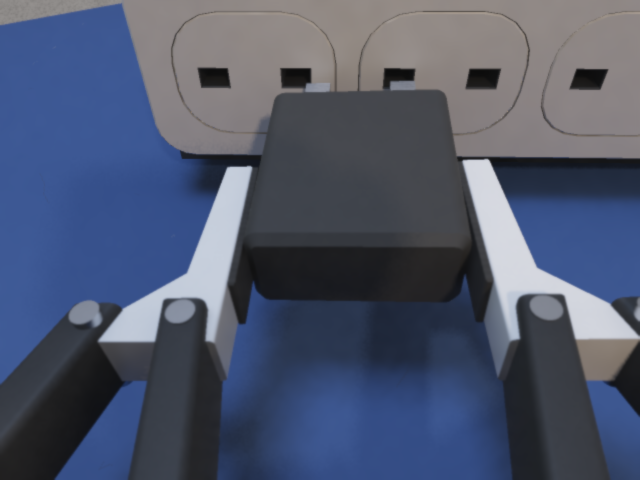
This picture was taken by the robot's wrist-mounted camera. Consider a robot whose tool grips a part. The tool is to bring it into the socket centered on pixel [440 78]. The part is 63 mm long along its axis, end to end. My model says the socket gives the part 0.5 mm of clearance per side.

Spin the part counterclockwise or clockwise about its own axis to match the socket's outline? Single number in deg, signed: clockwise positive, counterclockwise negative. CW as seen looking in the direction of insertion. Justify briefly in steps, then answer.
Across its leading end, its midline runs from (307, 89) to (414, 86)
Matched to the socket, that would run from (307, 86) to (414, 88)
So it's rolled about 3° counterclockwise
=> 3
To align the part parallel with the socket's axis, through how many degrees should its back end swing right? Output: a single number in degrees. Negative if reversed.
2
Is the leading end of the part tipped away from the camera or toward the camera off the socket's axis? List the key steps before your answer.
If it were straight, the part would be seen about 28° from end-on
It's seen about 32° from end-on
Its back end leans 32 - 28 = 4° away from the camera, so its leading end points toward the camera
=> toward
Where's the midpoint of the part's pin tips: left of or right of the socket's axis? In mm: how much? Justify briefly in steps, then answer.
Leading end at (360, 87), socket at (440, 78)
Gap along the axis ≈ 1.6 mm
Pushed straight in, it lands at (360, 84)
Its miss has a component of 80.7 px left
Scale that way ≈ 3.84 px/mm
Offset = 80.7 / 3.84 = 21.0 mm
=> 21.0 mm left
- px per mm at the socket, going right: 3.9
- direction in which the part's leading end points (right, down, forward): [0.06, -0.74, 0.66]
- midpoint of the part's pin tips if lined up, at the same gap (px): (441, 81)
